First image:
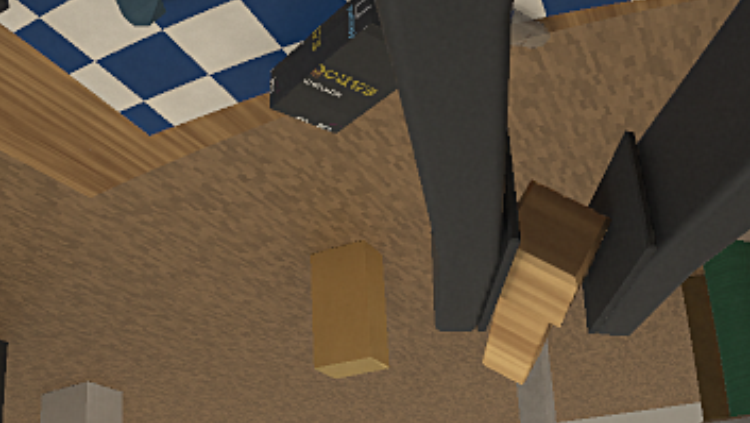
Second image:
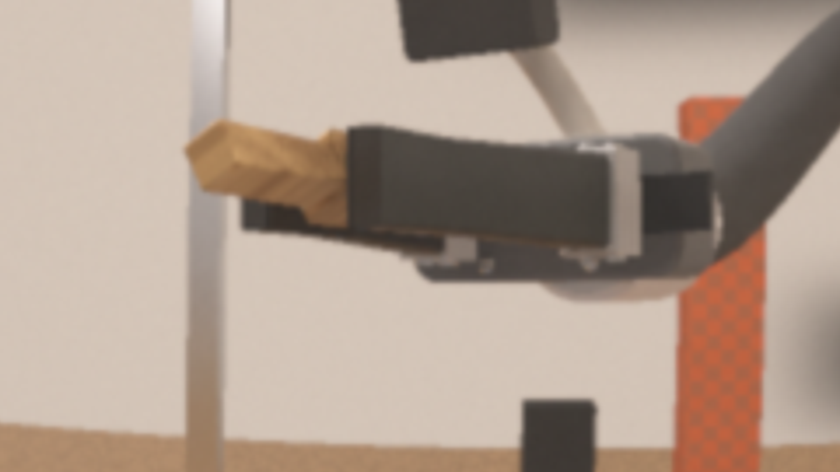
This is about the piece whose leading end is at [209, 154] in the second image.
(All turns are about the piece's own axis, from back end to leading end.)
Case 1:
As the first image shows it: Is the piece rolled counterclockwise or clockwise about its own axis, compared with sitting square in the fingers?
Clockwise
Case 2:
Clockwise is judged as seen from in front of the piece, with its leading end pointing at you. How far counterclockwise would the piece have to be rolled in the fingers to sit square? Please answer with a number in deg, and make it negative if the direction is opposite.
-30.4
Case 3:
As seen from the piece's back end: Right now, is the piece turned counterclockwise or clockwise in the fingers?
Clockwise
